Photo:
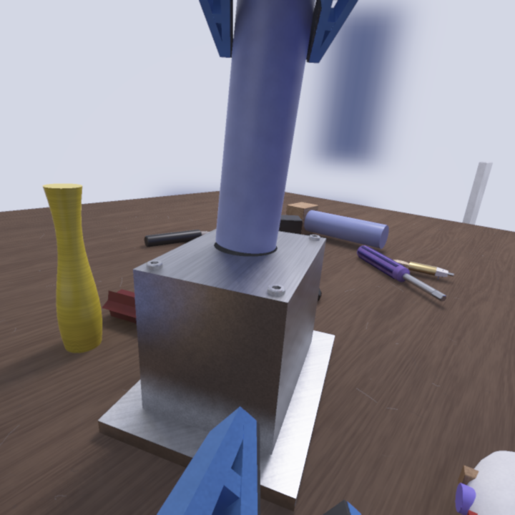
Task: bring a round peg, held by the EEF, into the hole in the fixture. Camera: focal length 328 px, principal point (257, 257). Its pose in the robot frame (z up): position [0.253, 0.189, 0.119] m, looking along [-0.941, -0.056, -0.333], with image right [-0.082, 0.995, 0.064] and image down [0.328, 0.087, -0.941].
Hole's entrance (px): (245, 245)
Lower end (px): (245, 242)
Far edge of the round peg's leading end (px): (246, 233)
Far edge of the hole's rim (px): (246, 237)
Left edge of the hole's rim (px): (214, 244)
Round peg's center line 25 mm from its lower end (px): (252, 190)
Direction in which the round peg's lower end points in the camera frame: [-0.13, 0.93, 0.36]
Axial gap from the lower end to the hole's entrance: 1.2 mm
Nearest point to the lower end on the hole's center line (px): (246, 243)
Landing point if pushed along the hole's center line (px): (245, 244)
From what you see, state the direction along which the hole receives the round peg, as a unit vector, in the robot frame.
[0.00, 0.00, -1.00]
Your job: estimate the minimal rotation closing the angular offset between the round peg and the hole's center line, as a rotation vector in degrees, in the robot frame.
[4, -1, 0]
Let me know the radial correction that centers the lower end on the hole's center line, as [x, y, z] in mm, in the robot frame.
[2.0, 0.3, 0.0]
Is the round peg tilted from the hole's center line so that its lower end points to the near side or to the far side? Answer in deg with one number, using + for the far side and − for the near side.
2
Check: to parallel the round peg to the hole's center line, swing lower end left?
No
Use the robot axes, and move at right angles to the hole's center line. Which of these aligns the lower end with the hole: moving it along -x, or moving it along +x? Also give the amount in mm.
+x, 2.0 mm
